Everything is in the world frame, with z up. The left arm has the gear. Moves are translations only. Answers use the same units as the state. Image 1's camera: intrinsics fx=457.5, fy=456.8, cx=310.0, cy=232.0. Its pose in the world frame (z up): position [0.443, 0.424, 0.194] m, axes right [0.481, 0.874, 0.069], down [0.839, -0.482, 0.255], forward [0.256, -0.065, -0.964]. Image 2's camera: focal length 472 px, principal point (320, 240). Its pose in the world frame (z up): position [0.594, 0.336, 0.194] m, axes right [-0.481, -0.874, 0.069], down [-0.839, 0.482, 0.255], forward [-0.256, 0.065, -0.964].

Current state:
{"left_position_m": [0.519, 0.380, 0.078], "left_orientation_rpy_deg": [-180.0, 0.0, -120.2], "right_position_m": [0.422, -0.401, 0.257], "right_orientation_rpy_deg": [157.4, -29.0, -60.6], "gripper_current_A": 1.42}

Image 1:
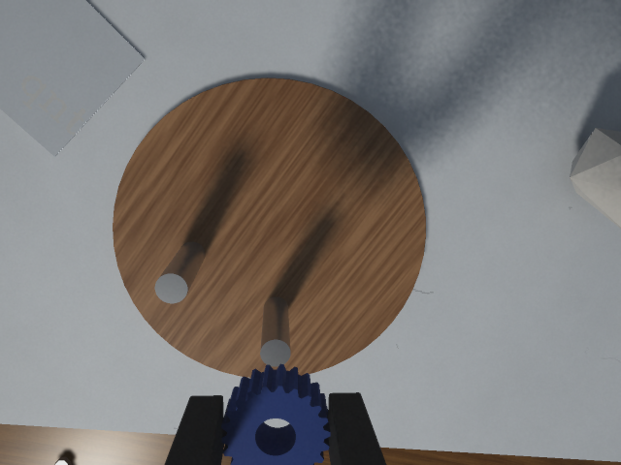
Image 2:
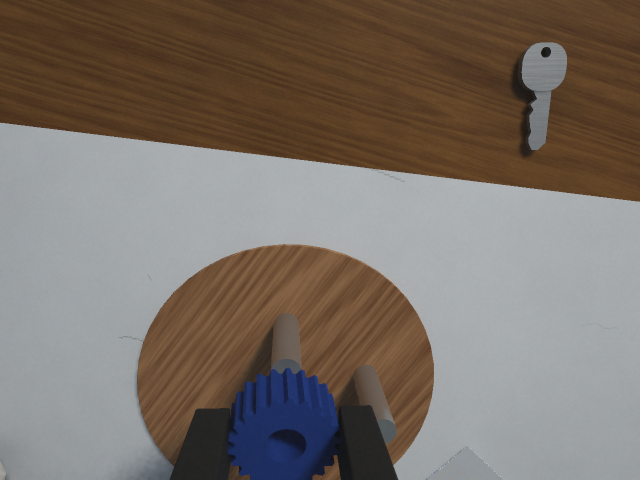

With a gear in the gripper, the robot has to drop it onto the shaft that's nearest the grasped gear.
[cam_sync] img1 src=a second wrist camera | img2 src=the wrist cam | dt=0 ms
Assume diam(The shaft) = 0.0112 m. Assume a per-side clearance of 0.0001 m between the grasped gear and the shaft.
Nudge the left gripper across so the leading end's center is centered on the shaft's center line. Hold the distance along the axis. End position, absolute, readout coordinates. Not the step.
[0.515, 0.381, 0.078]
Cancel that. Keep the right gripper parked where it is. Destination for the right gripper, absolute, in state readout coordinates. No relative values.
[0.422, -0.401, 0.257]
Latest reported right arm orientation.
[157.4, -29.0, -60.6]
